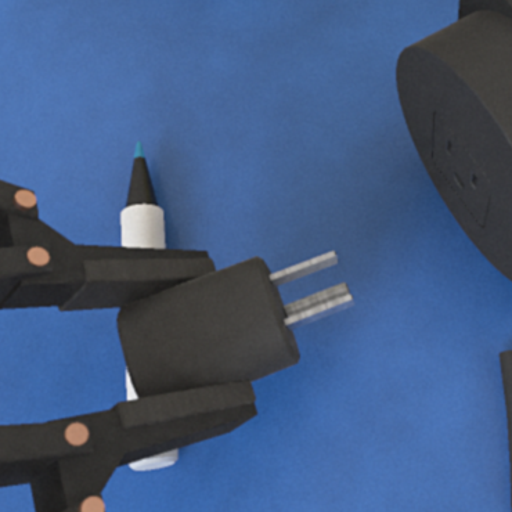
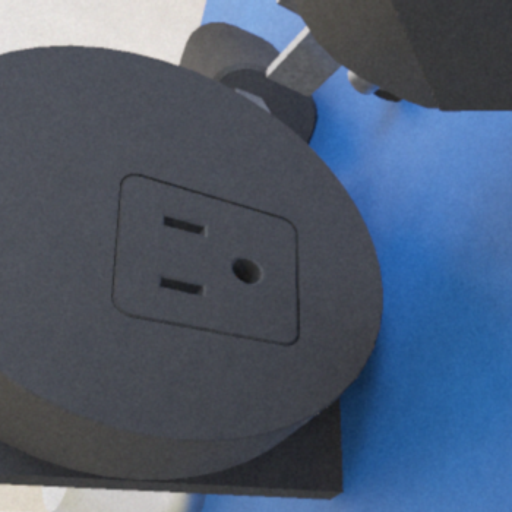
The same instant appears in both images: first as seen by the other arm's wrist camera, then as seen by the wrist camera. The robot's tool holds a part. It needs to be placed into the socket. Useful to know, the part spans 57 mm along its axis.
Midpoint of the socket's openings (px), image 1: (459, 171)
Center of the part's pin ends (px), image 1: (346, 283)
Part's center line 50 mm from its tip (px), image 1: (165, 353)
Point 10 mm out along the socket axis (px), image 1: (431, 188)
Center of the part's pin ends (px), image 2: (325, 64)
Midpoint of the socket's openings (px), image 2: (214, 262)
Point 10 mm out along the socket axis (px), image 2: (235, 236)
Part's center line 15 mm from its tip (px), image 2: (374, 15)
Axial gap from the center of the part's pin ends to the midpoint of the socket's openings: 45 mm
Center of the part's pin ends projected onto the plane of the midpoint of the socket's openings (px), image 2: (217, 209)
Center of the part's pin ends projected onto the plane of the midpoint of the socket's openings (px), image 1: (482, 202)

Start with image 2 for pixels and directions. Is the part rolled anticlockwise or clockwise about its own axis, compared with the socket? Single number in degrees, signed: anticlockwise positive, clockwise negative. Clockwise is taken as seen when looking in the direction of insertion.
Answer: -2.2

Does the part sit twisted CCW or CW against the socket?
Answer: It sits twisted 2.2° CW.

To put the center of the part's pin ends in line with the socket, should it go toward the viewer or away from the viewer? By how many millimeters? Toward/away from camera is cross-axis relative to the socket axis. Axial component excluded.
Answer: Toward, 11 mm

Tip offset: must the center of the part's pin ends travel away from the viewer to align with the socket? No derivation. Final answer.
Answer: No

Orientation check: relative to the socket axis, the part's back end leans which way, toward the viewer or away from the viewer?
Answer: Toward

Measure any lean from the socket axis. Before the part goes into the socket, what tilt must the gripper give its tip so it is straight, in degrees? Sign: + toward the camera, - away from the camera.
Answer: +9.1°

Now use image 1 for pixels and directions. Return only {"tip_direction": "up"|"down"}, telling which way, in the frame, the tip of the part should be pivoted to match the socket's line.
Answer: {"tip_direction": "up"}

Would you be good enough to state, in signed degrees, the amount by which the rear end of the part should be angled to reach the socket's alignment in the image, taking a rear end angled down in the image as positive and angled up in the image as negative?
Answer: +9.6°
